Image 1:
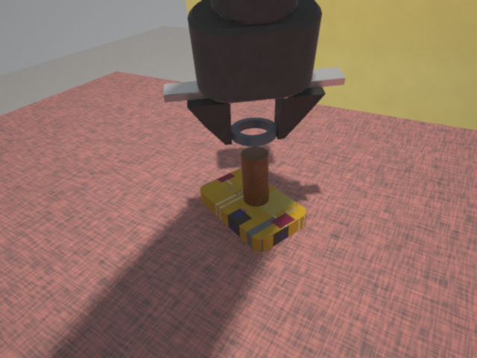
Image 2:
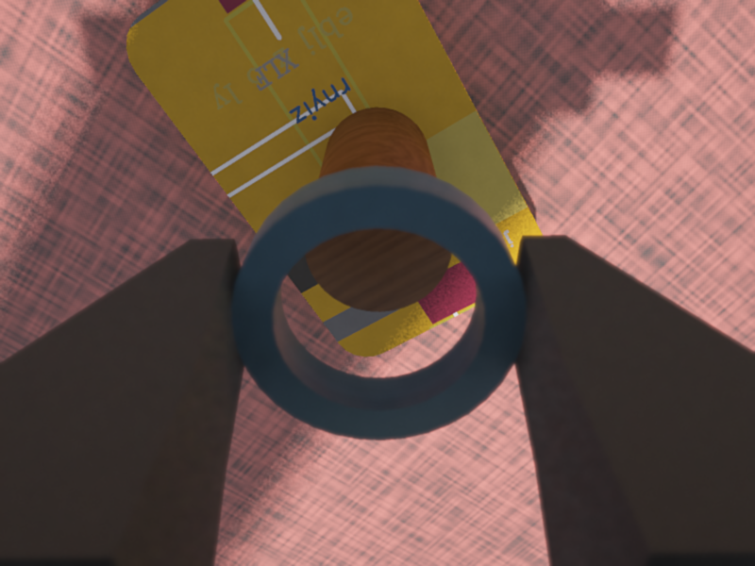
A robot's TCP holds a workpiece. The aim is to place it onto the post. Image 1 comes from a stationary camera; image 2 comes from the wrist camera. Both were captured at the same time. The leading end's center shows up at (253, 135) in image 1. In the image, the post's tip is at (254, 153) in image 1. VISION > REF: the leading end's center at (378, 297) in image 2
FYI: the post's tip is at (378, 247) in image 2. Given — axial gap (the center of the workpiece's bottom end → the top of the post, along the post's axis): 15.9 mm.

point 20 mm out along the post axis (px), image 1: (253, 130)
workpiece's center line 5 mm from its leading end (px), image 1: (253, 129)
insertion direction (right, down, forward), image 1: [0.07, 0.81, 0.58]
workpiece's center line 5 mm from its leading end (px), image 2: (378, 316)
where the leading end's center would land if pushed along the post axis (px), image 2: (378, 246)
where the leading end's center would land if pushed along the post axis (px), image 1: (254, 153)
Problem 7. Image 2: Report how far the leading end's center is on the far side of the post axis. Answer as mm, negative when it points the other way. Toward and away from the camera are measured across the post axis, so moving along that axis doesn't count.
-0.1
